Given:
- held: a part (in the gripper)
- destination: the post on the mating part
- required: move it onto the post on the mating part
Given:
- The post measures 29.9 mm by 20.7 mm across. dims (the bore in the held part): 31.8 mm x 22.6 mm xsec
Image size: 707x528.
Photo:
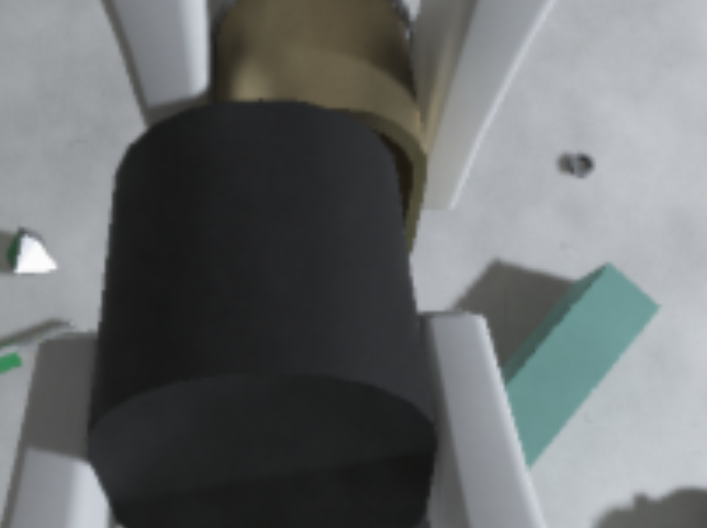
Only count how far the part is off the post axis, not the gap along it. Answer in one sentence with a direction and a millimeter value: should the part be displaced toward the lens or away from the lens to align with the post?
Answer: It should be displaced 2 mm away from the lens.

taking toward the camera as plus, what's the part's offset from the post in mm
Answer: +2 mm

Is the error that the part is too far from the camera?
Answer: No

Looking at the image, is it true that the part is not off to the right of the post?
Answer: Yes

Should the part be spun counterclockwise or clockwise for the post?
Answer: Clockwise

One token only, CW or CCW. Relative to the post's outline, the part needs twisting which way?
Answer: CW

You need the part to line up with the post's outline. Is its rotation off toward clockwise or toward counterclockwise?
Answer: It's off toward counterclockwise.
